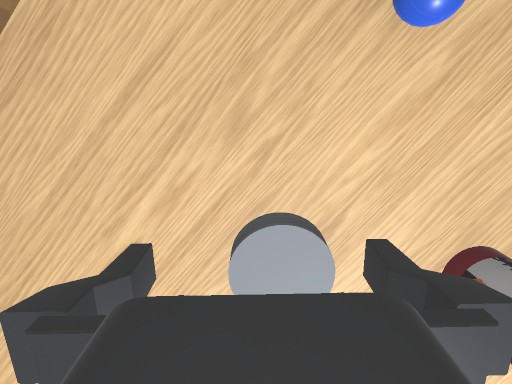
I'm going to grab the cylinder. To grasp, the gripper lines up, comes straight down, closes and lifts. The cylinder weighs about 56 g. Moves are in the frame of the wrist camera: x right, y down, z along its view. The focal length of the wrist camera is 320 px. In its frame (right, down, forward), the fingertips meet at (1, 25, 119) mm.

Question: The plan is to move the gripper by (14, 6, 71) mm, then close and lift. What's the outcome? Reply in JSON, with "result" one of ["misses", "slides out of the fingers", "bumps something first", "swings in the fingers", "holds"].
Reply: {"result": "holds"}
